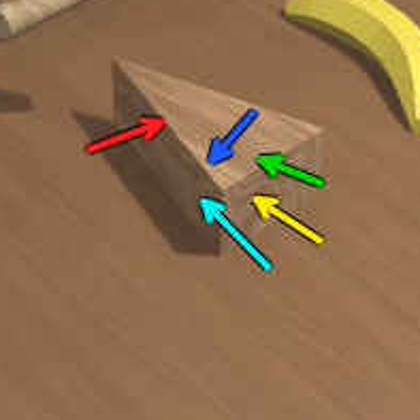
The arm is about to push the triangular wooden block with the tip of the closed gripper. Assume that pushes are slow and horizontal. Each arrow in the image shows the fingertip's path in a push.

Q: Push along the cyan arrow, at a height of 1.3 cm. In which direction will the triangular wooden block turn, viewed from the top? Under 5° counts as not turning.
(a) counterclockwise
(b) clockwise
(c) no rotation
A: b
